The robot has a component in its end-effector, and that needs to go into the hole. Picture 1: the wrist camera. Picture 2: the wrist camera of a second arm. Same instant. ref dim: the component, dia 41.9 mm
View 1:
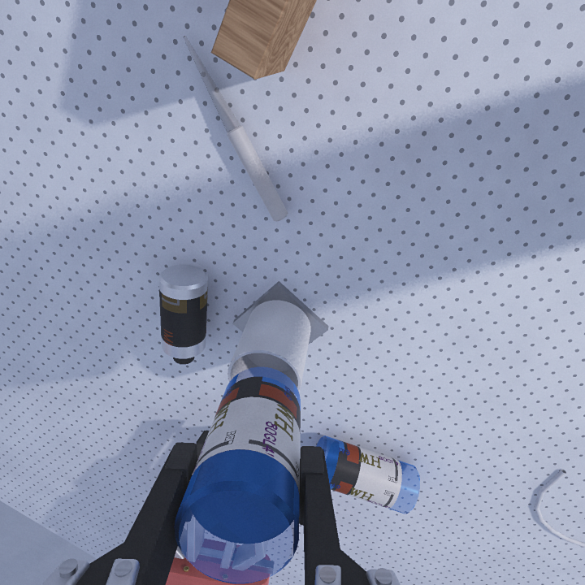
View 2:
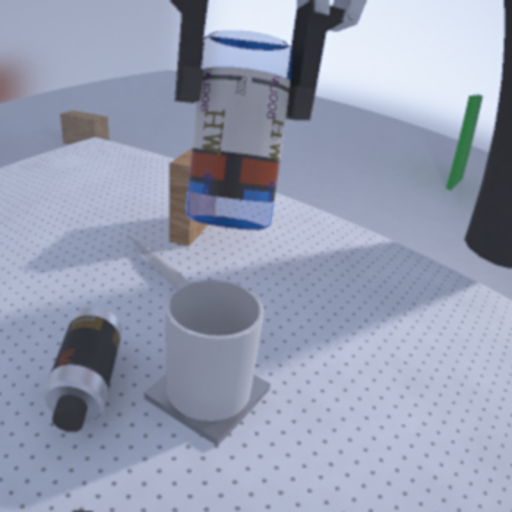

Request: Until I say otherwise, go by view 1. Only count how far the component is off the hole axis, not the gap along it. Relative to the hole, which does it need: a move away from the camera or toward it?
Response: away
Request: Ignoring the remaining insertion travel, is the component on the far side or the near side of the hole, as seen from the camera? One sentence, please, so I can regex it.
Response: It is on the near side.
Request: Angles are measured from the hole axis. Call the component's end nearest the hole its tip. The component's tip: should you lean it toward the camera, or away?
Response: toward
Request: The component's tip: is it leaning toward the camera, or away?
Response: away
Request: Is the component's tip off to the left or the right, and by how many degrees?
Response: The left, 2°
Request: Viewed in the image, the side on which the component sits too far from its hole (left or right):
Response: Right
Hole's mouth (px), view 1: (263,379)
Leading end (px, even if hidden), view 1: (262,400)
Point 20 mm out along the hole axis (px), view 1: (257,402)
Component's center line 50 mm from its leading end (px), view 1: (250,460)
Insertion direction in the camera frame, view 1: [0.15, -0.52, 0.84]
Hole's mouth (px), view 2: (214,306)
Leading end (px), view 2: (227,222)
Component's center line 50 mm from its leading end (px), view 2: (239,120)
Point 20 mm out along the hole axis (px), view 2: (216,272)
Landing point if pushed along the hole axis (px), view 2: (223,283)
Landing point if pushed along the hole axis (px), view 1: (274,357)
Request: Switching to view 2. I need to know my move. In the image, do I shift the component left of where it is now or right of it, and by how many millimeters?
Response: Left of it, 3.6 mm
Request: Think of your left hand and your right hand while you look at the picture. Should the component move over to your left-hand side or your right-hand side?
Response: It should move over to the left-hand side.
